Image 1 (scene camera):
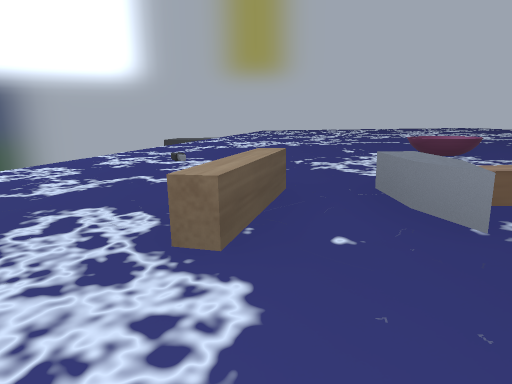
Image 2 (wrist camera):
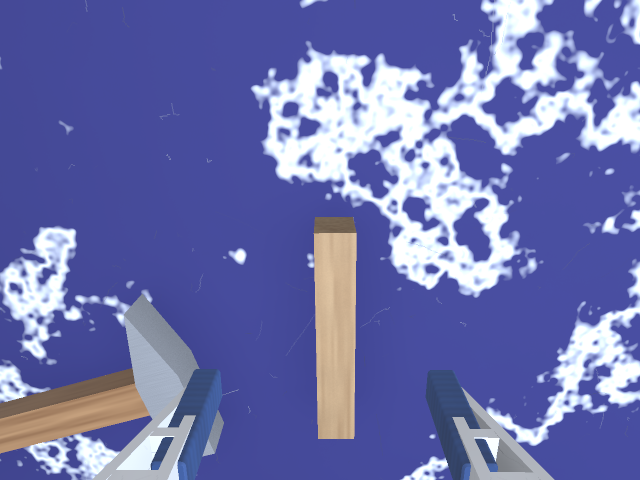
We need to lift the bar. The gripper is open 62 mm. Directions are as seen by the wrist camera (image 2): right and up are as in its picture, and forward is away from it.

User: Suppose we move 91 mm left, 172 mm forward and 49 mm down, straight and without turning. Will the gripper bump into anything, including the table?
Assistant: Yes

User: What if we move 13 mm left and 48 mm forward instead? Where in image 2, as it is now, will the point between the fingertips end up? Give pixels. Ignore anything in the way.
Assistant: (290, 345)

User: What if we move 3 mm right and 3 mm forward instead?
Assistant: (334, 380)

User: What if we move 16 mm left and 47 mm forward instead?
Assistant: (283, 346)

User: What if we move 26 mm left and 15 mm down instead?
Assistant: (237, 434)
